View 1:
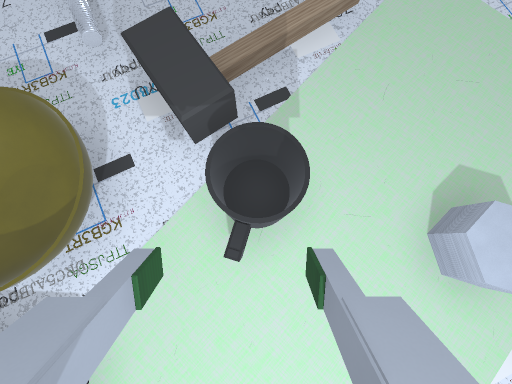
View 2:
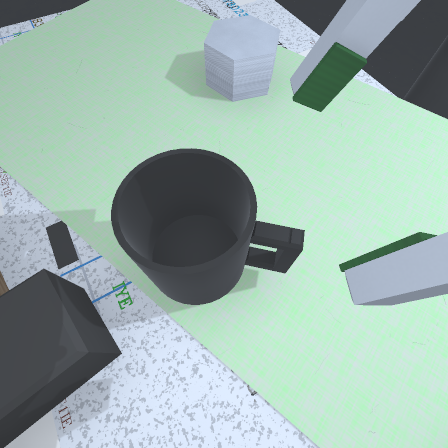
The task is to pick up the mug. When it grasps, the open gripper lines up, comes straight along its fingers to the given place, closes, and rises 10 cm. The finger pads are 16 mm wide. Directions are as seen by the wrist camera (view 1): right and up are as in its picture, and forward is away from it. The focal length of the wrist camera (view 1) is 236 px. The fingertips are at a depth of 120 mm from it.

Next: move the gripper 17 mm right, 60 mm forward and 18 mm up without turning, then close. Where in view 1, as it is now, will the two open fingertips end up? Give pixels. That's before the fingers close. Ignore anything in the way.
[215, 214] and [311, 214]

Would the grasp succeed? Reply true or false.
true

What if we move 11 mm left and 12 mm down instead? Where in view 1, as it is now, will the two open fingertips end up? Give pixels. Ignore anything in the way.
[140, 285] and [284, 285]

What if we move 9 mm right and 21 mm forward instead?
[192, 251] and [314, 251]

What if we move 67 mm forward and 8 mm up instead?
[195, 226] and [288, 227]

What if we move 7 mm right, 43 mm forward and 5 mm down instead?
[196, 250] and [302, 250]

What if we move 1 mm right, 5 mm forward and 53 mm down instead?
[167, 358] and [305, 357]

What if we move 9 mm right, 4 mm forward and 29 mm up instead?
[182, 203] and [322, 203]

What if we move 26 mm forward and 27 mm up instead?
[179, 205] and [297, 205]

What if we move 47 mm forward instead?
[188, 241] and [292, 241]
